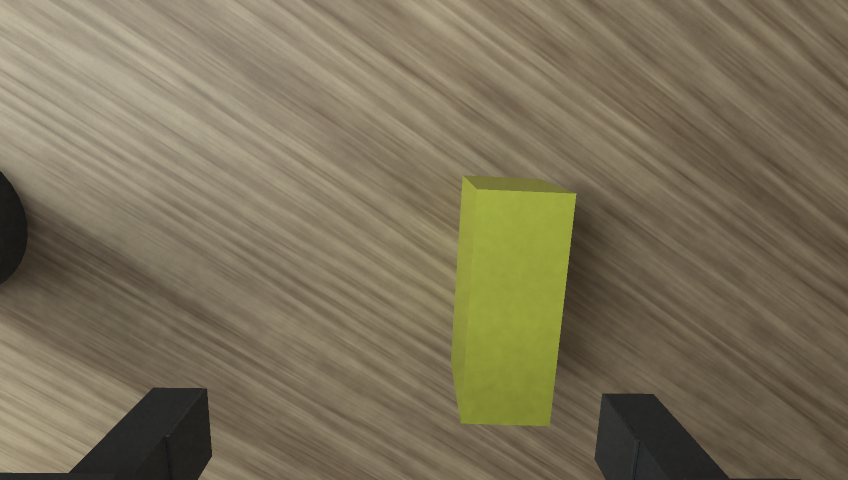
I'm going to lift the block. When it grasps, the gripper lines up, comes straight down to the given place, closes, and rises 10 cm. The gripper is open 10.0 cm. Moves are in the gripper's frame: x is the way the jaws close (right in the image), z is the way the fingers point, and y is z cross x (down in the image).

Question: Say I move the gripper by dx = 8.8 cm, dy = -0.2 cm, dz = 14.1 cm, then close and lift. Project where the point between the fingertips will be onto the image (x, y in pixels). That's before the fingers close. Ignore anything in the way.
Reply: [572, 270]

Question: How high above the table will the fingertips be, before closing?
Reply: 2.9 cm

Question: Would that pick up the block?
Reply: No.

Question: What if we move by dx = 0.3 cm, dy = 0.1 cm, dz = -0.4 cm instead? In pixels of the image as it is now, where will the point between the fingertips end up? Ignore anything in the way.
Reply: [419, 438]

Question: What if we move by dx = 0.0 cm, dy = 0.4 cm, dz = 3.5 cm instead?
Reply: [407, 371]

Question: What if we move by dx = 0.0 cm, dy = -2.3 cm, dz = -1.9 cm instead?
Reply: [405, 380]

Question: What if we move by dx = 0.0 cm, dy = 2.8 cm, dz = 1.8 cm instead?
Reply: [405, 470]

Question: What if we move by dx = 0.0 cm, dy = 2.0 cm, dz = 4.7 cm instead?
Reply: [406, 397]

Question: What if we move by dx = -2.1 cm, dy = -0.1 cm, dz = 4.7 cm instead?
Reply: [348, 342]

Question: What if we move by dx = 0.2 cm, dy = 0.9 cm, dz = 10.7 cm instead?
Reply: [412, 308]
